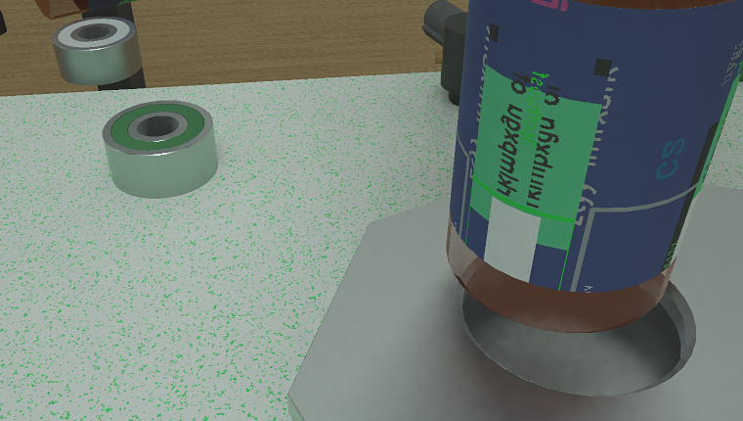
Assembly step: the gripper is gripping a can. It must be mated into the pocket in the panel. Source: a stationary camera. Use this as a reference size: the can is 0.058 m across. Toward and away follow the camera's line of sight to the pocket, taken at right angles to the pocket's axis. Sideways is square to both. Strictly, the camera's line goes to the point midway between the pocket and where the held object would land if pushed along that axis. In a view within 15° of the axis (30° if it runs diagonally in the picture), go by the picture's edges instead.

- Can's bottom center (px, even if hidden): (553, 258)
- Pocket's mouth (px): (572, 306)
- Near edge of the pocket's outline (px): (557, 384)
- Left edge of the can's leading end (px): (455, 237)
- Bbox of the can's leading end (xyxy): [453, 197, 658, 332]
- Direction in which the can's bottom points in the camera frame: [0.03, 0.76, 0.65]
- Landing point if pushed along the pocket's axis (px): (546, 291)

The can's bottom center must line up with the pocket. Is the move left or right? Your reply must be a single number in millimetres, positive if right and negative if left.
7.5

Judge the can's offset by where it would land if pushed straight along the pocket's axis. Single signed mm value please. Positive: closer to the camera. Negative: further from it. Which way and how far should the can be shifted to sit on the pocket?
4.2

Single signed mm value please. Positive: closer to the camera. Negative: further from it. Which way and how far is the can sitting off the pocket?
-4.2

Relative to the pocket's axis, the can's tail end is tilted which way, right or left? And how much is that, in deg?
0.7° right

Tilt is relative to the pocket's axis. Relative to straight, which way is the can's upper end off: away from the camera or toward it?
Its upper end is off toward the camera.
